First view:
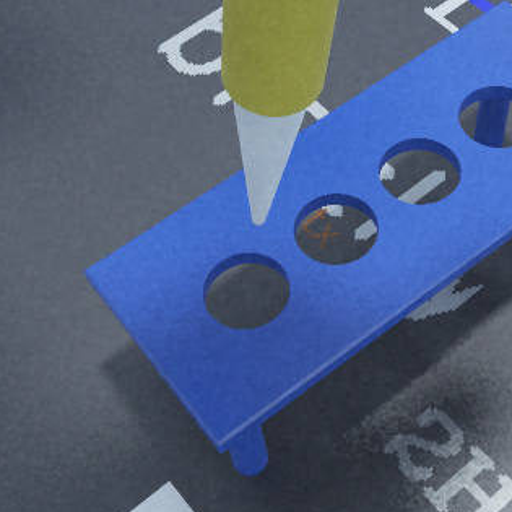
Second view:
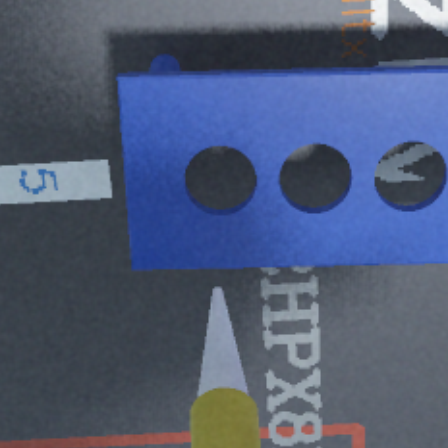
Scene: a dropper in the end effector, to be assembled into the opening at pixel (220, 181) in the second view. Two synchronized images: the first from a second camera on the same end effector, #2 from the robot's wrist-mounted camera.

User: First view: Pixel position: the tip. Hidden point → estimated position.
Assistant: [258, 219]
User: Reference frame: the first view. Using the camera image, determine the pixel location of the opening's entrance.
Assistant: [246, 290]
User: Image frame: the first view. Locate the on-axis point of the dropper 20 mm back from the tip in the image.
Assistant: [269, 114]
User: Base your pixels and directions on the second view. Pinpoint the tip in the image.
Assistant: [217, 291]
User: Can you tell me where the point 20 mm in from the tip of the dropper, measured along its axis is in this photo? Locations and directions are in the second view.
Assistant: [222, 382]
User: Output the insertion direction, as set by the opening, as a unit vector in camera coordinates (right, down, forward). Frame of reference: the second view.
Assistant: [0.00, -0.53, 0.85]
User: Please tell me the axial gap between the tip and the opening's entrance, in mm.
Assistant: 24.8
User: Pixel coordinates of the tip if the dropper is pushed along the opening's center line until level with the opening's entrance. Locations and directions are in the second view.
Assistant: [219, 224]
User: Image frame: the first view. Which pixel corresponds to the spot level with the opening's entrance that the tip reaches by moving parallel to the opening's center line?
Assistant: [277, 329]
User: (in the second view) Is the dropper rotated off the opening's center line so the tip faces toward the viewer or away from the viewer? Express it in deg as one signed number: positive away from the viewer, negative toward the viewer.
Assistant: -10
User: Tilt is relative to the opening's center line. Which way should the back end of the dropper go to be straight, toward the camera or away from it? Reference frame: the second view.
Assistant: Toward the camera, by 10°.
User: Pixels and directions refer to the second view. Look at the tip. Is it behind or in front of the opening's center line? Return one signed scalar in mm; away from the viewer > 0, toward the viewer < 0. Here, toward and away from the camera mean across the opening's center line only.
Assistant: +7.0
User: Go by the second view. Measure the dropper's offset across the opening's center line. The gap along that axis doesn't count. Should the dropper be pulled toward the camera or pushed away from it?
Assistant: pulled
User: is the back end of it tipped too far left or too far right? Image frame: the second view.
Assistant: right
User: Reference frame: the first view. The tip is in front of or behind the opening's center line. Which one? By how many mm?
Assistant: 6.4 mm in front
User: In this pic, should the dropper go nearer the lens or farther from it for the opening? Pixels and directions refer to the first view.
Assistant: Farther
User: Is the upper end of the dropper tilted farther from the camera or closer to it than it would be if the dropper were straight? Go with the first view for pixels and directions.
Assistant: closer
